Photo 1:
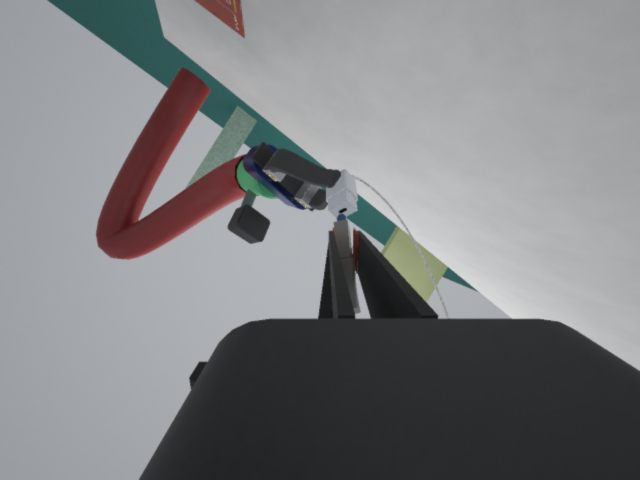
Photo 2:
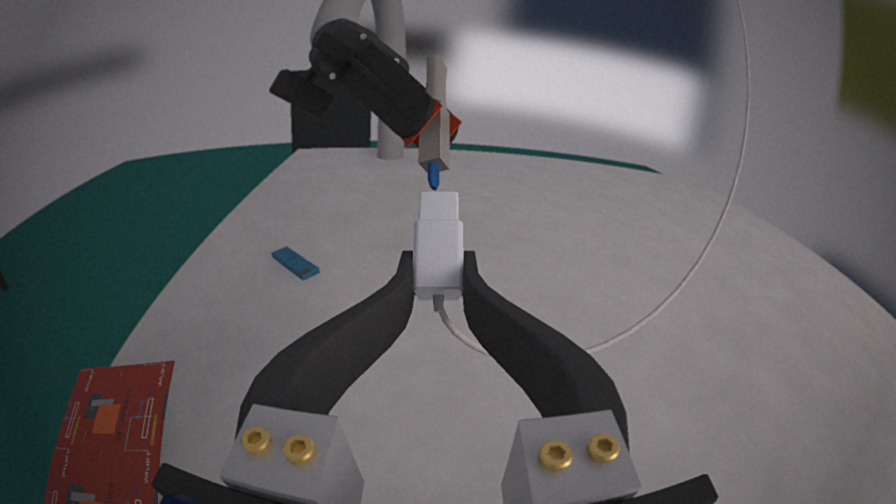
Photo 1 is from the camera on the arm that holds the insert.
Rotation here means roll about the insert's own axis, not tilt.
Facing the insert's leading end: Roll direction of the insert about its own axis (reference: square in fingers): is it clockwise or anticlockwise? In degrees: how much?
16° clockwise

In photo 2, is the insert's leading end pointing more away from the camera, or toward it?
toward

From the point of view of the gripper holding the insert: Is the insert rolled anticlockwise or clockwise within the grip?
anticlockwise
